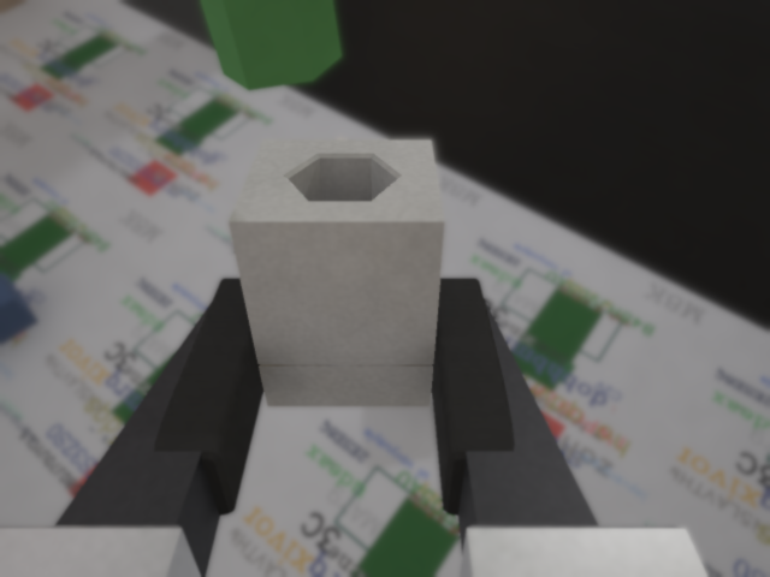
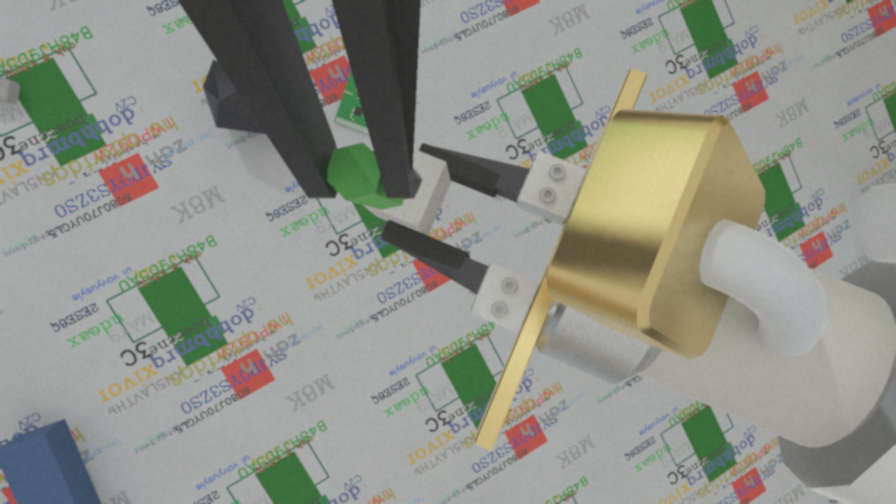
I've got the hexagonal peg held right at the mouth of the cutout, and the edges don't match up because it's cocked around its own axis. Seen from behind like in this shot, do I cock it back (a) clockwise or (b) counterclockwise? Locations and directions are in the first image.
a
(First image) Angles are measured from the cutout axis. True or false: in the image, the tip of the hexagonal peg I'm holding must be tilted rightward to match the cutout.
False
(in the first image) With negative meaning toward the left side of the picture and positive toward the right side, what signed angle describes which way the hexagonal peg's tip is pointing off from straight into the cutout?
+7°
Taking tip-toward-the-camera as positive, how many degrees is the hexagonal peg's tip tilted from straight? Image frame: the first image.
-3 degrees
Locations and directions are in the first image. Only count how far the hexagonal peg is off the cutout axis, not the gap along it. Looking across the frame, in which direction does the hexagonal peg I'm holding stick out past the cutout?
To the left.
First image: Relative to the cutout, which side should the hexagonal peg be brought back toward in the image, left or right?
Right
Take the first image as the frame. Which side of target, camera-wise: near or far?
Far.
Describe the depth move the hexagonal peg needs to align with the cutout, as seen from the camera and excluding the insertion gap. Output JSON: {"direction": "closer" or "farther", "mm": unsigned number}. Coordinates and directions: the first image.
{"direction": "closer", "mm": 0.9}
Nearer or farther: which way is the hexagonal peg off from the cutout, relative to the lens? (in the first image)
Farther
